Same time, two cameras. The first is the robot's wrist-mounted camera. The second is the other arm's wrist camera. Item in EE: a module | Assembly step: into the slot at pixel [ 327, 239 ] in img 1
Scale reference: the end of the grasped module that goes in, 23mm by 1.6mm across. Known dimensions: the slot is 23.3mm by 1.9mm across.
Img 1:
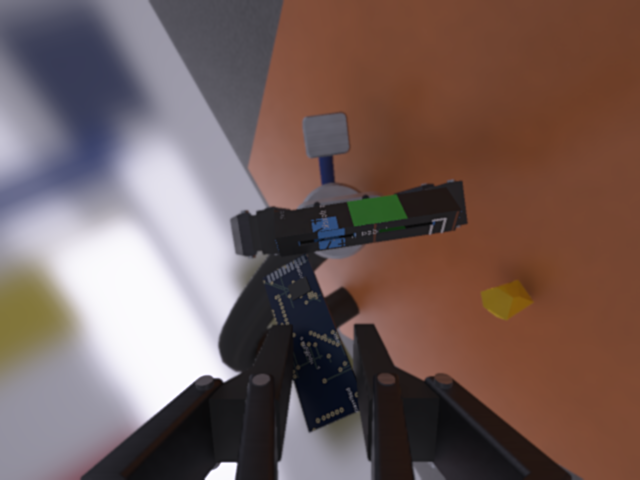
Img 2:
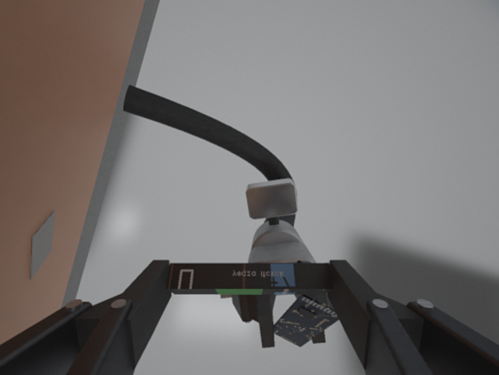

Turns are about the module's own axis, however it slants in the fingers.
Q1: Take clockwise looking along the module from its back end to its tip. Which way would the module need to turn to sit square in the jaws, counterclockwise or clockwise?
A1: Clockwise
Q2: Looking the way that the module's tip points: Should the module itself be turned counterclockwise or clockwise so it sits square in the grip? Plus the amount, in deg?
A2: Clockwise, 25°
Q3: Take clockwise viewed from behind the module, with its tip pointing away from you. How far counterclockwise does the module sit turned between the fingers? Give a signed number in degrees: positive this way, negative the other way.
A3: +25
